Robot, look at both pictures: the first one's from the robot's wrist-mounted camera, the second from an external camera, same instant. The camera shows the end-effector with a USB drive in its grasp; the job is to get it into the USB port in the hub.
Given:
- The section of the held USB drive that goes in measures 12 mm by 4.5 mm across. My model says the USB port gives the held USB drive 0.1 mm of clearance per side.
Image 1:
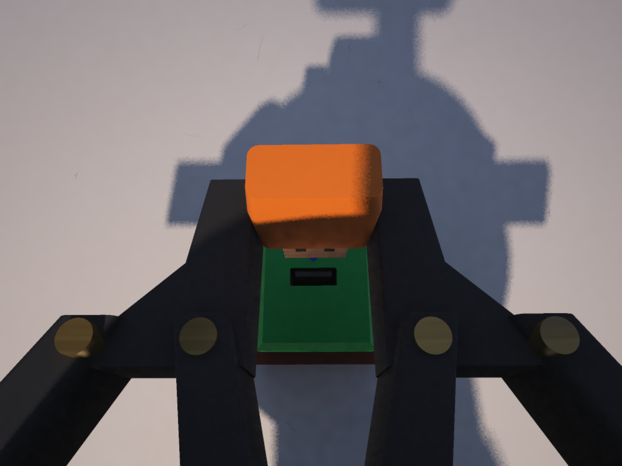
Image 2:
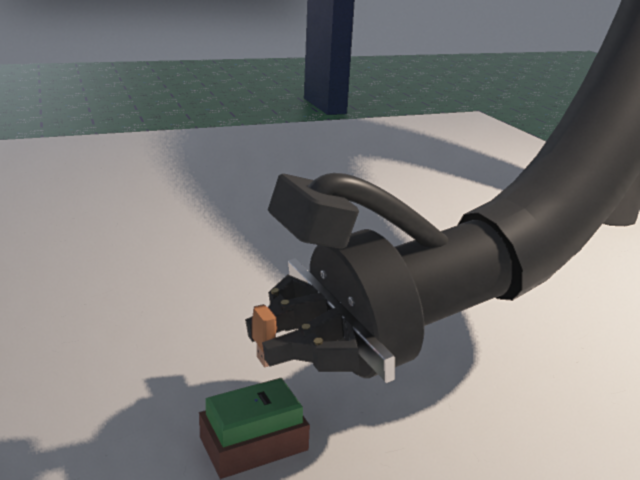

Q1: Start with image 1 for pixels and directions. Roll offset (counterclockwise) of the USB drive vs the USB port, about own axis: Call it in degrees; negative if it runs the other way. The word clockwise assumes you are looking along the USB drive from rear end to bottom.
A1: 0
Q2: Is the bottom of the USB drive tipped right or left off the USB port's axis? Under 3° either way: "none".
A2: none
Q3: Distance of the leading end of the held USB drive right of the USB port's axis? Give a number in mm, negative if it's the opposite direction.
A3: 1
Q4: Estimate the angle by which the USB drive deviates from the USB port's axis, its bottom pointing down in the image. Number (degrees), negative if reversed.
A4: 0
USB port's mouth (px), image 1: [313, 276]
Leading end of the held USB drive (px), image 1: [315, 247]
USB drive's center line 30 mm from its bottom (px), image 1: [313, 181]
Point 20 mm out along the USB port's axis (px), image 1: [312, 257]
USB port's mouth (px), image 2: [264, 398]
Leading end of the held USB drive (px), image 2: [263, 361]
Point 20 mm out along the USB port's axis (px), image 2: [264, 370]
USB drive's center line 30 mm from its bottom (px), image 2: [264, 316]
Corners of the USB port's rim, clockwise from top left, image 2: [256, 393], [263, 390], [272, 403], [264, 405]
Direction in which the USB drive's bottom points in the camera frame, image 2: [-0.05, 0.90, 0.43]
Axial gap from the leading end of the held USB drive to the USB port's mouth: 26 mm
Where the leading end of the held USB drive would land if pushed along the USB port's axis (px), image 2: [263, 397]
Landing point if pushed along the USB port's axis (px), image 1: [315, 275]
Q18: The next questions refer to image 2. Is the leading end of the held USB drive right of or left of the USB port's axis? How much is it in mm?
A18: Left, 1 mm
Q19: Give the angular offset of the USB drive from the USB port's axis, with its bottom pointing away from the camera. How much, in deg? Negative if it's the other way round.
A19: 0
